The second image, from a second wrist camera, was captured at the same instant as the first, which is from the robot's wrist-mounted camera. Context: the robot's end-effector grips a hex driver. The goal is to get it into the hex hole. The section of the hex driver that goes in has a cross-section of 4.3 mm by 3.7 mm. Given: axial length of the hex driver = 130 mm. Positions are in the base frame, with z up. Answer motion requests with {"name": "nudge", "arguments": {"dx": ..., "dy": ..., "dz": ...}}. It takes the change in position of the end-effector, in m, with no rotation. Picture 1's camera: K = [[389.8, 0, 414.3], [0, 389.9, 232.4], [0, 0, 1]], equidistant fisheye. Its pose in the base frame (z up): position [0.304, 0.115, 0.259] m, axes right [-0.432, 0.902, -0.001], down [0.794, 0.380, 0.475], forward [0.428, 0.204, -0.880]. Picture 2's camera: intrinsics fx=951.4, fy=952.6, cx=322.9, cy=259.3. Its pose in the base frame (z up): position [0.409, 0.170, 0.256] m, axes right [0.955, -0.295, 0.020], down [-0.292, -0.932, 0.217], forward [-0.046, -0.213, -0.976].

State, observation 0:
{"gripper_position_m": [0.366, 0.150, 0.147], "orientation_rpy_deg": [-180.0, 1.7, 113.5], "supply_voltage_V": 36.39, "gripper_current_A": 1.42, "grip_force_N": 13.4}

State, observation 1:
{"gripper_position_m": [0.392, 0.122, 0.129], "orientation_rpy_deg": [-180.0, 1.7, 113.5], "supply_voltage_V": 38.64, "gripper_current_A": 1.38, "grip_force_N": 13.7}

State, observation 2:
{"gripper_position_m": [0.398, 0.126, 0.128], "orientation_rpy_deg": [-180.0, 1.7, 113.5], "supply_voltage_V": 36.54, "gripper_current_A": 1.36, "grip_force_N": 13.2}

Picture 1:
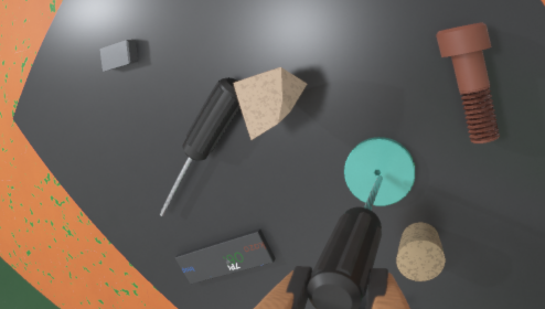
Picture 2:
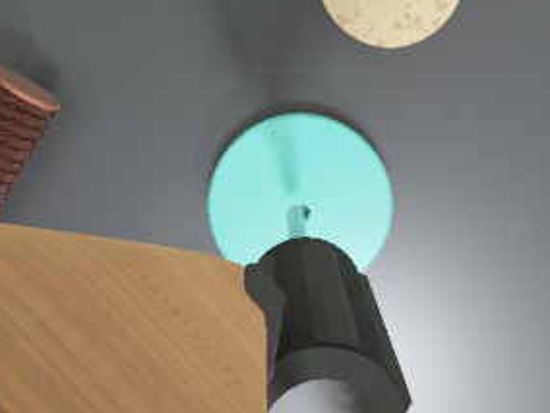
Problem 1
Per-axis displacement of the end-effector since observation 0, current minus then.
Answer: [0.032, -0.024, -0.019]
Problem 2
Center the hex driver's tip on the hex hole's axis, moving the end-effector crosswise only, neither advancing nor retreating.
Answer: {"name": "nudge", "arguments": {"dx": 0.001, "dy": -0.002, "dz": 0.000}}
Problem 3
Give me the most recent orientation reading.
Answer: [-180.0, 1.7, 113.5]
